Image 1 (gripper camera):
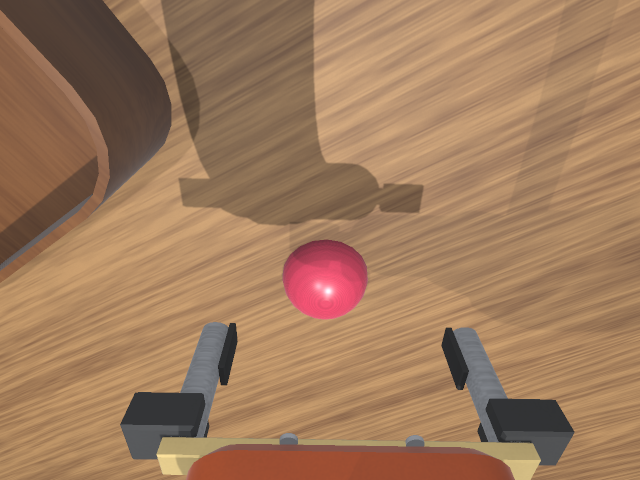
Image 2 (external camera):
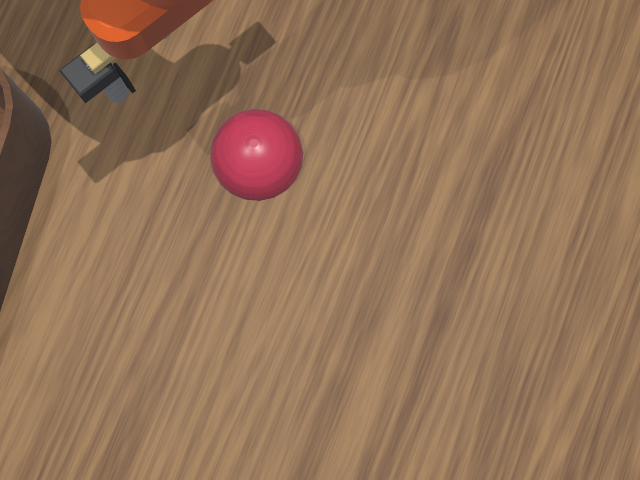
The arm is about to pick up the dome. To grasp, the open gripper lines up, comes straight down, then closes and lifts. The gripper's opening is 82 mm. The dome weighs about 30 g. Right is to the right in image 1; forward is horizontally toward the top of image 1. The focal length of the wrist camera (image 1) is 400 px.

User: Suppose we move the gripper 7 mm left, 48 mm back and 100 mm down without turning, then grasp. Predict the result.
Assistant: It's held firmly, and lifts cleanly.

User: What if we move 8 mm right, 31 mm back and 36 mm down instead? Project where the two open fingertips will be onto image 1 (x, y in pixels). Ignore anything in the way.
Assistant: (272, 327) and (431, 330)

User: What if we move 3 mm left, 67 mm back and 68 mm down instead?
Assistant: (263, 334) and (393, 337)

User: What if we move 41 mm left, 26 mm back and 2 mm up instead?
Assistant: (145, 379) and (338, 383)

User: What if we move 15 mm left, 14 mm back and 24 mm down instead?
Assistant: (217, 316) and (393, 320)
